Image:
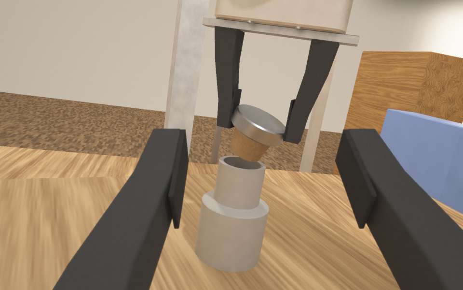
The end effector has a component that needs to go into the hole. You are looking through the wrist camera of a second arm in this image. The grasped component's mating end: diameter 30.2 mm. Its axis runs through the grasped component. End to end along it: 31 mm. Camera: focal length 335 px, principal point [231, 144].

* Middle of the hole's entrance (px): [242, 162]
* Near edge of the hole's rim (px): [241, 168]
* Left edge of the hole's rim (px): [223, 159]
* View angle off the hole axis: 74°
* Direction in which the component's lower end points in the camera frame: [-0.42, 0.82, 0.40]
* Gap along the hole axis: 9 mm
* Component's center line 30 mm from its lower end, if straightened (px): [251, 114]
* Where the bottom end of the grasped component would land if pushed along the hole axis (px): [242, 162]
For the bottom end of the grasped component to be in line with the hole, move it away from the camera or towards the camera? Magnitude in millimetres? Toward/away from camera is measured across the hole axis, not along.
Unclear from this view: probably between 7 mm towards and 5 mm away. A closer look or another angle would help.
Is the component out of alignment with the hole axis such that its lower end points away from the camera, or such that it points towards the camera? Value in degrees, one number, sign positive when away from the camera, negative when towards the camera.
10
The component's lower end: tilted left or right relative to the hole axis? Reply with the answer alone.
Left
